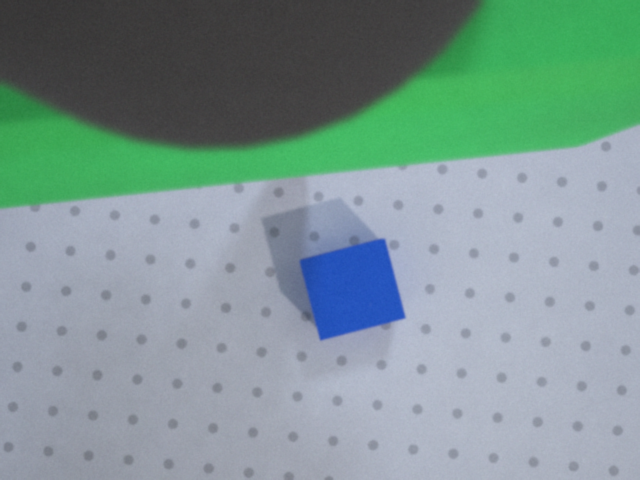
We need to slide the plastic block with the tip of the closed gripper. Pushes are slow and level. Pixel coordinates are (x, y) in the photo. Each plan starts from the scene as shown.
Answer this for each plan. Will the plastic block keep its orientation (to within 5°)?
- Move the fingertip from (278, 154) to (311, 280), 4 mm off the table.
No
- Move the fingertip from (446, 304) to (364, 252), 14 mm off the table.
No
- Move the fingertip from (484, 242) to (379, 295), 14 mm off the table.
No
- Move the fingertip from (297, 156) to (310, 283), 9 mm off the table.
No
